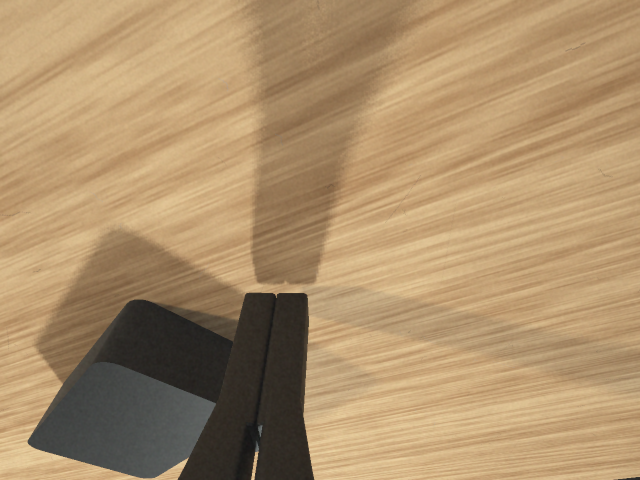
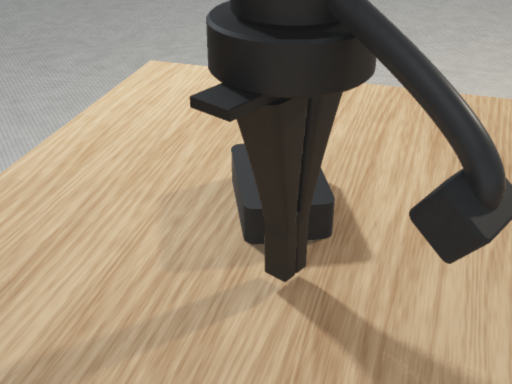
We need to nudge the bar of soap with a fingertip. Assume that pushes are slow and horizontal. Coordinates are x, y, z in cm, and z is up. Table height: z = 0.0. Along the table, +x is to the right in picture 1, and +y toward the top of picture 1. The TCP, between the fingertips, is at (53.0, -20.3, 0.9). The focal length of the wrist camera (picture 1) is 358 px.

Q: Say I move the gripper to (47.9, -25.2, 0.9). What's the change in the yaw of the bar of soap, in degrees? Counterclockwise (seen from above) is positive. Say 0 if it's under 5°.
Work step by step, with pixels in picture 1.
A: The push goes from (278, 308) to (168, 381).
In picture 1, it goes mostly left.
The center of mass is at (143, 400). Projected to the push's height, it's at (148, 390).
The push's line passes through the center of mass.
Pushing left, through the center of mass, slides it with almost no turn.
Answer: 0

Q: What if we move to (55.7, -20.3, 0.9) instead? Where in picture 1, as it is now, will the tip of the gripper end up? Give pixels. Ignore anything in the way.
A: (358, 309)

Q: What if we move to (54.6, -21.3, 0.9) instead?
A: (326, 326)

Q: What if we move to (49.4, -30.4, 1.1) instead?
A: (222, 440)
